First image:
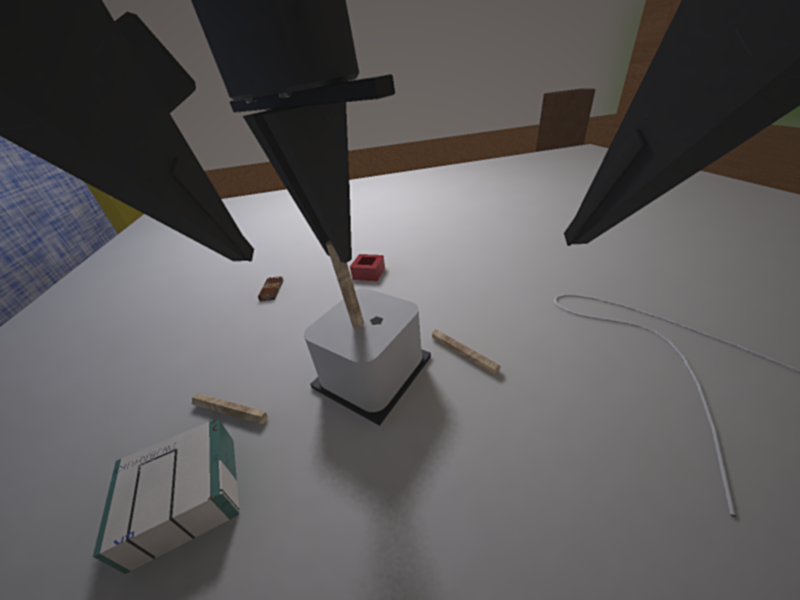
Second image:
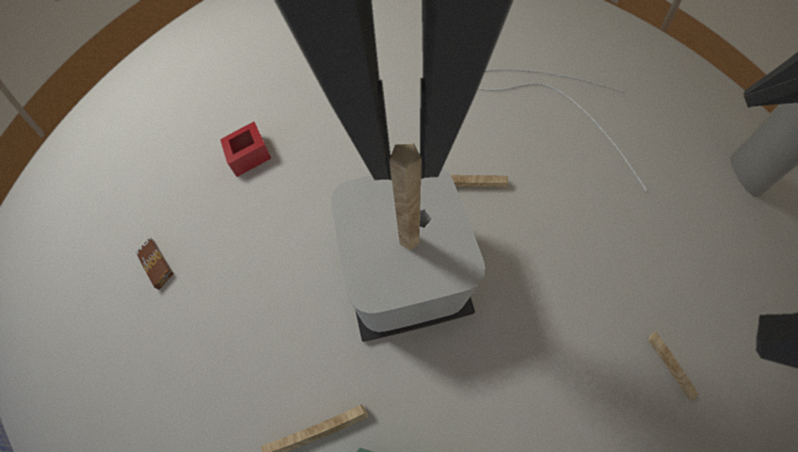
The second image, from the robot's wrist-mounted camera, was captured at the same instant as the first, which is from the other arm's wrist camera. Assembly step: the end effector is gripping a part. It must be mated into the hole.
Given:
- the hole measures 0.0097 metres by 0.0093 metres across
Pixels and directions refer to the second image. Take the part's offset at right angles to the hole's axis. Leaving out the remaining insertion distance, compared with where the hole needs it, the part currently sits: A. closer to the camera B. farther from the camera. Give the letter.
A

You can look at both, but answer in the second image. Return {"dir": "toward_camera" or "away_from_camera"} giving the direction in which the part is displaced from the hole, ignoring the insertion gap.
{"dir": "toward_camera"}

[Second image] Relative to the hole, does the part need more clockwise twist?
No.

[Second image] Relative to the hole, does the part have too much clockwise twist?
Yes.

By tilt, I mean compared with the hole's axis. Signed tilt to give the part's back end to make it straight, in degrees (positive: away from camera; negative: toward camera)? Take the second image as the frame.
+3°

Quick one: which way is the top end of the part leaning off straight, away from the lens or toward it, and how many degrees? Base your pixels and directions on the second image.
Toward the lens, 3°

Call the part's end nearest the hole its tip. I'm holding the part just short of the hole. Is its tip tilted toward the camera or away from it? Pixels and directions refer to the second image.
Away from the camera.

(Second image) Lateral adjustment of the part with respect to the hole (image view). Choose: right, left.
Right

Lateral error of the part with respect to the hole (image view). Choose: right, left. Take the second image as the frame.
Left

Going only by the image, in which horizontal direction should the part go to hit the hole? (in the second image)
Rightward

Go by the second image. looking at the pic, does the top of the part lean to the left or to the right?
left
